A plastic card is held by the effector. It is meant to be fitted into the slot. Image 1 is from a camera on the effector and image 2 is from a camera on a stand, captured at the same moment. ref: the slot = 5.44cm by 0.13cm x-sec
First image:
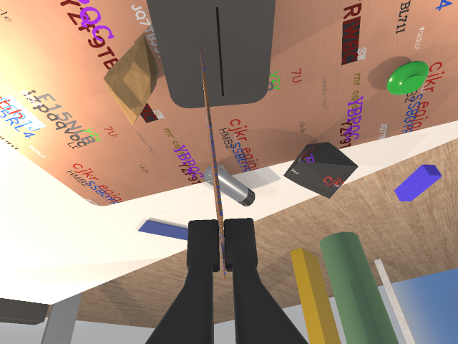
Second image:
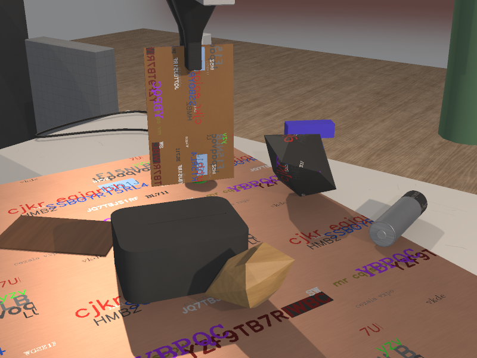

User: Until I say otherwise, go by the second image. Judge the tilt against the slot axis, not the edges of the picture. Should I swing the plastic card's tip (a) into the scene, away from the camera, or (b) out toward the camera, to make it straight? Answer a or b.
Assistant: a
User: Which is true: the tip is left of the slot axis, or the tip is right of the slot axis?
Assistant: Right
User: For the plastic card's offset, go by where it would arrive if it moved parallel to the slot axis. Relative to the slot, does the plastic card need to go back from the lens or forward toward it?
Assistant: Back from the lens, 9 mm.
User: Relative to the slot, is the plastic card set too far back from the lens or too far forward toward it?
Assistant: Too far forward toward the lens, 9 mm.
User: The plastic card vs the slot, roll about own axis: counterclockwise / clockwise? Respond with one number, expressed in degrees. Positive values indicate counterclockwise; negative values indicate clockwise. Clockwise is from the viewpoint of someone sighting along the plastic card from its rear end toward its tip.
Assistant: -2
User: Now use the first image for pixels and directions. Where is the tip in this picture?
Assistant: [205, 95]
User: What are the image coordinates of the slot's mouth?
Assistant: [220, 57]
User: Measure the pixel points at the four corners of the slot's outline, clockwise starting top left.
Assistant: [215, 9], [218, 9], [224, 94], [222, 95]
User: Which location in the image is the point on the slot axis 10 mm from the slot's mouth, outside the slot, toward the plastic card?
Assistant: [221, 67]
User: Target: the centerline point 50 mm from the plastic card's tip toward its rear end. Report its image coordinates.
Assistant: [213, 170]
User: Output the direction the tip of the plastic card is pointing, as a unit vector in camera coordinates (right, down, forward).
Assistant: [-0.12, -0.79, 0.60]
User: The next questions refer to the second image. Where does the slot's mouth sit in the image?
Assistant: [187, 218]
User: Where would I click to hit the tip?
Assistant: [193, 182]
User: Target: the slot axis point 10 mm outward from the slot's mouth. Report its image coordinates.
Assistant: [187, 205]
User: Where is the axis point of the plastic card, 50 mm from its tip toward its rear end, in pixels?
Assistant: [190, 105]
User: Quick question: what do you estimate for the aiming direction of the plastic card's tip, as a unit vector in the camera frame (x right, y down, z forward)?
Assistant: [0.00, 0.94, 0.35]
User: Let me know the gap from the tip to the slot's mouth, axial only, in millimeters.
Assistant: 31 mm
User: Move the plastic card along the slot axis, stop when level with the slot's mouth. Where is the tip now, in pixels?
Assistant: [194, 224]
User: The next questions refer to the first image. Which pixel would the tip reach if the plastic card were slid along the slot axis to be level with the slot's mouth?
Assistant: [203, 62]
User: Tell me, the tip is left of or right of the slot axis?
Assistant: Left
